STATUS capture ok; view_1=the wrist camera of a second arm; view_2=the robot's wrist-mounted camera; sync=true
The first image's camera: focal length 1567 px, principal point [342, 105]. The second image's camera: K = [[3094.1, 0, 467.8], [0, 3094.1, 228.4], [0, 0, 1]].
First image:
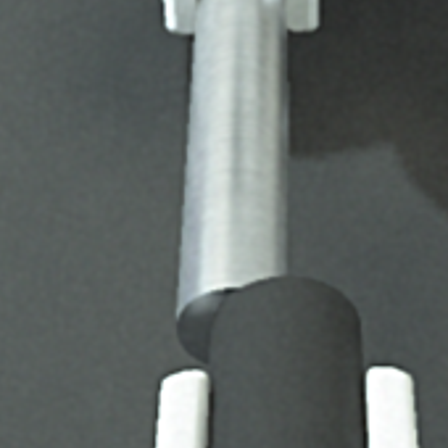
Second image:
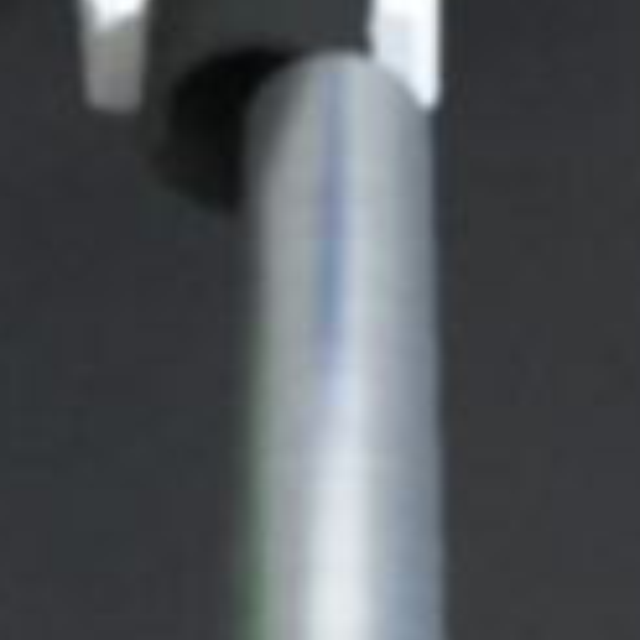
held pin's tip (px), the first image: [234, 329]
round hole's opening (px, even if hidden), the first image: [286, 327]
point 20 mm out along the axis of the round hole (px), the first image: [284, 192]
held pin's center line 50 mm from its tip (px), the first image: [241, 33]
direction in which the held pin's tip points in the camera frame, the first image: [0.04, 0.61, -0.80]
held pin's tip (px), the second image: [338, 130]
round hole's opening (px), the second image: [256, 127]
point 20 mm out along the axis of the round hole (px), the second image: [245, 336]
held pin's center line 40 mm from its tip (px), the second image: [332, 591]
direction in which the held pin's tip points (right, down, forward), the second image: [-0.02, -0.61, 0.79]
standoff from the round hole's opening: 0.2 mm
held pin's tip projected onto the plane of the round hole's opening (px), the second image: [338, 128]
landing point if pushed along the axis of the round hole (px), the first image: [234, 330]

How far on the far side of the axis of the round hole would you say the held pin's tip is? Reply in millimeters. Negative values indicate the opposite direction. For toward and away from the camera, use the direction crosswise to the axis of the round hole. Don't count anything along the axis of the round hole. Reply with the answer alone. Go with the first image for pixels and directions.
+0.4
